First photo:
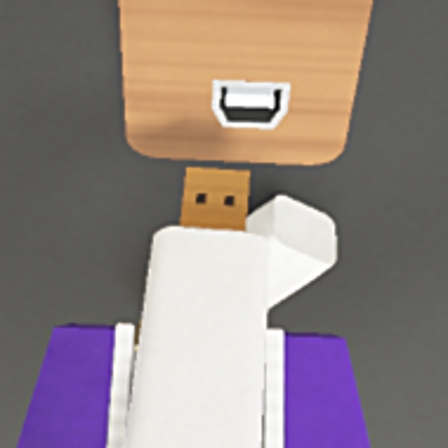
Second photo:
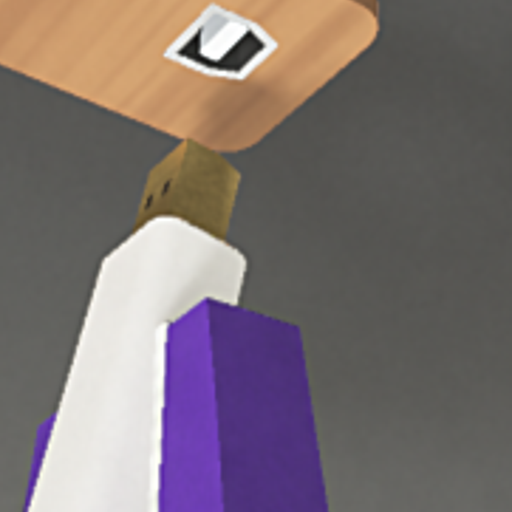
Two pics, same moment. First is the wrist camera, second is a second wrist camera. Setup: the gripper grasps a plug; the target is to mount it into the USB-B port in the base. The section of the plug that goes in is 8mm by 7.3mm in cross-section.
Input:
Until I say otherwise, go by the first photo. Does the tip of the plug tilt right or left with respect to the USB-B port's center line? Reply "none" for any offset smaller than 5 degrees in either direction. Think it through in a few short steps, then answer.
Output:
Tip at (217, 188)
30 mm back along its center line: (199, 377)
If it were straight, that would be at (208, 399)
The difference has a component of 8.9 px left
At about 8.83 px/mm, that's 8.9 / 8.83 = 1.0 mm
Its rear end leans asin(1.0 / 30) = 2° that way, so its tip points right
=> none

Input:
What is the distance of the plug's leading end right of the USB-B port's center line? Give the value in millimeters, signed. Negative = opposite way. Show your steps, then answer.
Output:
Tip at (217, 188), USB-B port at (250, 105)
Gap along the axis ≈ 14.2 mm
Pushed straight in, it lands at (220, 103)
Its miss has a component of 29.3 px left
Scale that way ≈ 7.33 px/mm
Offset = 29.3 / 7.33 = 4.0 mm
=> -4.0

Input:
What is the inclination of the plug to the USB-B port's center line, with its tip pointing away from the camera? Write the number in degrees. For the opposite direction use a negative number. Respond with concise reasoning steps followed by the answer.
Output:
If it were straight, the plug would be seen about 54° from end-on
It's seen about 45° from end-on
Its rear end leans 54 - 45 = 9° closer to the camera, so its tip points farther from the camera
=> 9
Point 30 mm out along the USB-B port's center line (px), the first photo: (245, 294)
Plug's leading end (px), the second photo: (198, 169)
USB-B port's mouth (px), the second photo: (223, 46)
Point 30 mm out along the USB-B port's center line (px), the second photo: (211, 280)
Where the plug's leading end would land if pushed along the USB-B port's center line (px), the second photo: (204, 65)

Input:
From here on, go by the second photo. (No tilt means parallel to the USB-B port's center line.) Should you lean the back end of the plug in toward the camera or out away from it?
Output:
away

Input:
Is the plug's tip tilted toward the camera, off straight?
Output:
No.

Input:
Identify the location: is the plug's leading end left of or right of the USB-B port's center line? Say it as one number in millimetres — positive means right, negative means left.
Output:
-2.0

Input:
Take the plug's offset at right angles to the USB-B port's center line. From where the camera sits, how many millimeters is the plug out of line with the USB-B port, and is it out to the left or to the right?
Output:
2.0 mm, to the left
